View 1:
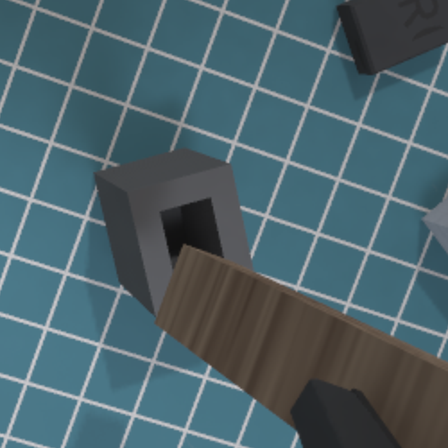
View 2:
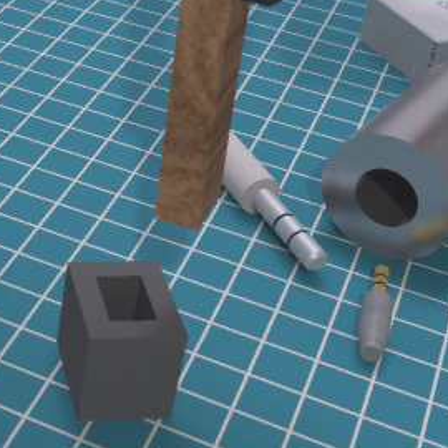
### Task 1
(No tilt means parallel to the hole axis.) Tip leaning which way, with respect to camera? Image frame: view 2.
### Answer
Away from the camera.
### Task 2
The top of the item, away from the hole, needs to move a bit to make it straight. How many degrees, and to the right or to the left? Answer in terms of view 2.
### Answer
3° to the right
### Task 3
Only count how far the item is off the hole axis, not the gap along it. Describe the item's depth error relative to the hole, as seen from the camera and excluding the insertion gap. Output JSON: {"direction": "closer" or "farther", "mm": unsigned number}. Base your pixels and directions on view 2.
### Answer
{"direction": "farther", "mm": 3}
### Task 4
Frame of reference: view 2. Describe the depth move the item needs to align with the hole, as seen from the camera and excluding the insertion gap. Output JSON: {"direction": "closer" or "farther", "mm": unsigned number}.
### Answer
{"direction": "closer", "mm": 3}
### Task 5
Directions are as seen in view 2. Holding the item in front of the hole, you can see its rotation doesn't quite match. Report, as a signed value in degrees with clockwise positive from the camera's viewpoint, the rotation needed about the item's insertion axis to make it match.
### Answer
-35 degrees
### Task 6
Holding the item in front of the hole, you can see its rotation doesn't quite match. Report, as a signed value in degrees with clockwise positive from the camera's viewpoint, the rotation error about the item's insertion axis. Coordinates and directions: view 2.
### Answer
+35 degrees
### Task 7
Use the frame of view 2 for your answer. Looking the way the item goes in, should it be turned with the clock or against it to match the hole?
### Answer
Against it
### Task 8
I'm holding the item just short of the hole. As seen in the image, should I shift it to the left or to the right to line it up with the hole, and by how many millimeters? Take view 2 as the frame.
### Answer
To the left, 9 mm
